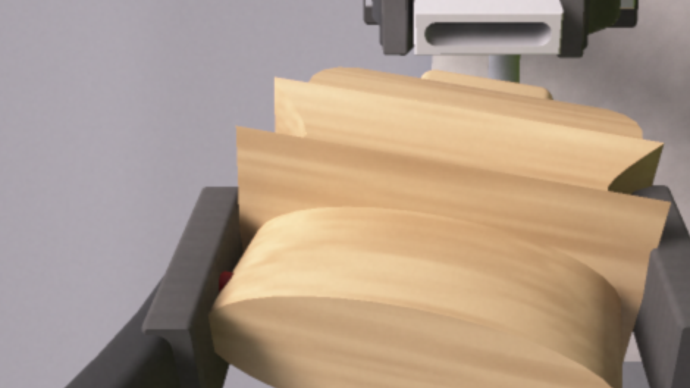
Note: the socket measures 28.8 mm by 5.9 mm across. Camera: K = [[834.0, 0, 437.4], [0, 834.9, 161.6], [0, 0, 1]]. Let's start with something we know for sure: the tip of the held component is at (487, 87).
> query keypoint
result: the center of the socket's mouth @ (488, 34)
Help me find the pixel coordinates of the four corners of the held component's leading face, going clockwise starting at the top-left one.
(427, 68), (550, 88), (546, 106), (426, 86)

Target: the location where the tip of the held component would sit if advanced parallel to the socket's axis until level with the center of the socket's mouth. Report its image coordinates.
(482, 45)

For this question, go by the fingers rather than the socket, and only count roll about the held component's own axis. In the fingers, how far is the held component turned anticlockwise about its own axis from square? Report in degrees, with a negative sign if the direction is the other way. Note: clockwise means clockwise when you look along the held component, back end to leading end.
-6

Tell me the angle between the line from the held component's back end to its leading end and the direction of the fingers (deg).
10 degrees

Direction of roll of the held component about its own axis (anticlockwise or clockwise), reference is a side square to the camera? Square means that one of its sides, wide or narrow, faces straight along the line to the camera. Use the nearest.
Anticlockwise

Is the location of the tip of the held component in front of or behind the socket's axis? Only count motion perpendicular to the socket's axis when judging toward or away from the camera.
Behind

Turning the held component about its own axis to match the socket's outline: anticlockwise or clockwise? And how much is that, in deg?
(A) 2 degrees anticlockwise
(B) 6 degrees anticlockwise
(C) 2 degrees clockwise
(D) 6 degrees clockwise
B

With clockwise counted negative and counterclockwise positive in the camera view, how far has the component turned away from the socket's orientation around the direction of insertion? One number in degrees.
-6°

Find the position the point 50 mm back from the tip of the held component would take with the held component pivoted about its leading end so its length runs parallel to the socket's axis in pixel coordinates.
(505, 230)

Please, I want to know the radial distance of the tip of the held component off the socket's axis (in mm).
2.9 mm
